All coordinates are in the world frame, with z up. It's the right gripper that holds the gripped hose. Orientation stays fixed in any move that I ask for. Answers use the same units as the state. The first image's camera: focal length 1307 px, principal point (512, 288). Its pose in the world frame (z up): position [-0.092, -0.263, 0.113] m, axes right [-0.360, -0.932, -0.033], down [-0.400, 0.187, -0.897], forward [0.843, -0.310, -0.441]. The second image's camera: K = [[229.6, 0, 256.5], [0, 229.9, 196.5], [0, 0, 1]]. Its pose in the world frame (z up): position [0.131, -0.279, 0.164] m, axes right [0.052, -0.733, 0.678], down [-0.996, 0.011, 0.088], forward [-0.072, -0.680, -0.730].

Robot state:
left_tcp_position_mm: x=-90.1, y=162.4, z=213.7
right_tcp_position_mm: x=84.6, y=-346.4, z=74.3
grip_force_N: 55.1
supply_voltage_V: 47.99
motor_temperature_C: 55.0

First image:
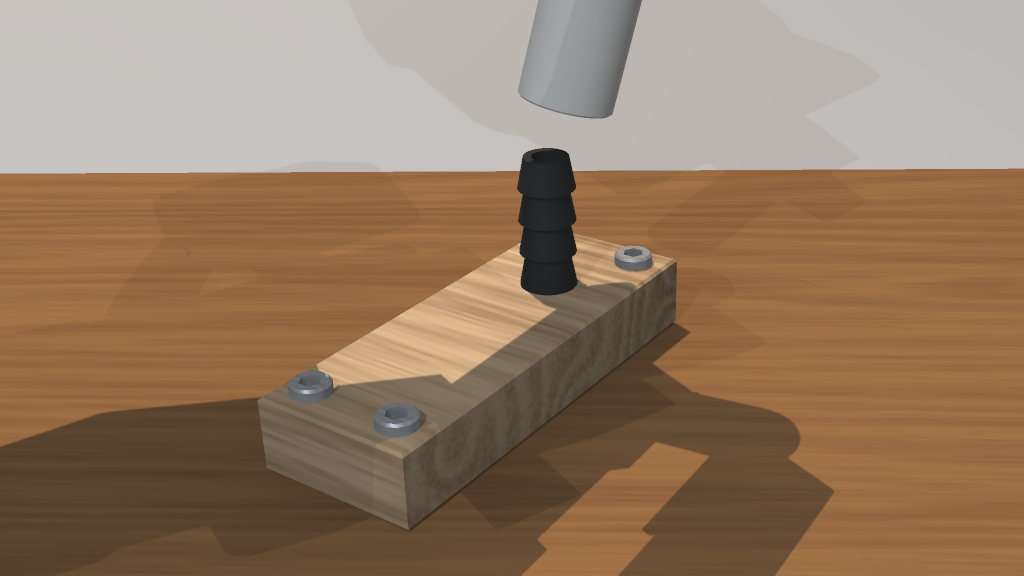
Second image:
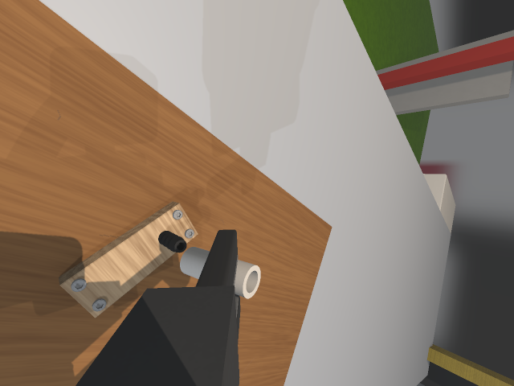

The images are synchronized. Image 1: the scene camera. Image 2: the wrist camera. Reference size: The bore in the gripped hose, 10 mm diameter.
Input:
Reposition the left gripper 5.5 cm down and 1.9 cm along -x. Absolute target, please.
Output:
x=-109.1, y=162.4, z=158.7
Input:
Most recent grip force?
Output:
55.1 N
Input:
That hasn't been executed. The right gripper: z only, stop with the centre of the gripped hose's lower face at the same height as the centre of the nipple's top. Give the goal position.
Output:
x=84.6, y=-346.4, z=64.1
